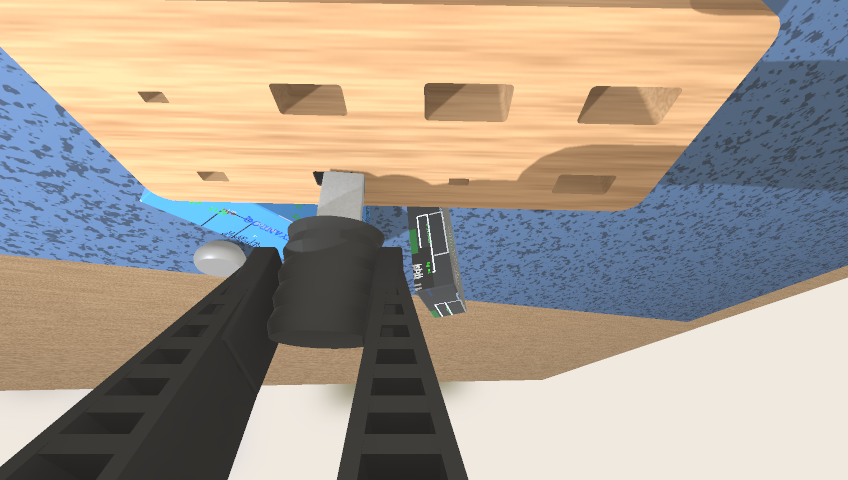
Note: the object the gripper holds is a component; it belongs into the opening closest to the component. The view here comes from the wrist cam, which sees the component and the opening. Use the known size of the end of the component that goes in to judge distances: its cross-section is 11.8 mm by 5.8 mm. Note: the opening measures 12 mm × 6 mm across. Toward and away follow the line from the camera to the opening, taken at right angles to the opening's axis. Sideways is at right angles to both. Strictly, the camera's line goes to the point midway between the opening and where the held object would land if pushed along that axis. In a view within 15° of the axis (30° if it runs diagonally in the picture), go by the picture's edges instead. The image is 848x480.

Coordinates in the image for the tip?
(345, 178)

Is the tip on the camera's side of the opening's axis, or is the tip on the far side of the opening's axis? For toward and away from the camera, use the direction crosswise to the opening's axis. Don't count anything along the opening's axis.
camera's side

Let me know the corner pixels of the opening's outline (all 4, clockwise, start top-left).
(313, 171), (353, 172), (356, 186), (318, 185)

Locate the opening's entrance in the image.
(335, 179)

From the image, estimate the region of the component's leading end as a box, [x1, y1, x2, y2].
[324, 170, 364, 185]

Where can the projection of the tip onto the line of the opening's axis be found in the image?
(334, 181)

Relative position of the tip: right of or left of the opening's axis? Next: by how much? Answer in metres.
0.003 m right

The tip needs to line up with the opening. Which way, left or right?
left

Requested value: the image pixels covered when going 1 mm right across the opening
3.4

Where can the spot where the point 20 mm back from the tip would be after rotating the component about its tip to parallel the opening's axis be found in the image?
(333, 233)

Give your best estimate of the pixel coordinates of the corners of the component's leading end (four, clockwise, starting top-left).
(324, 170), (363, 173), (364, 185), (327, 182)

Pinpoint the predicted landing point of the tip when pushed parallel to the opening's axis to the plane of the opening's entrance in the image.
(345, 175)

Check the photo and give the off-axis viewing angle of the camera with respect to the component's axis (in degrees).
53

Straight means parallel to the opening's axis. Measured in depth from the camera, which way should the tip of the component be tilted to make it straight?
Away from the camera

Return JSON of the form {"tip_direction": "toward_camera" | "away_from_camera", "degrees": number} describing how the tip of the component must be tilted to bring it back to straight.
{"tip_direction": "away_from_camera", "degrees": 3}

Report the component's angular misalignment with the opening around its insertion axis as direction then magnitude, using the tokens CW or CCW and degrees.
CW 6

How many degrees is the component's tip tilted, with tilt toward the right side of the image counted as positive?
-3°
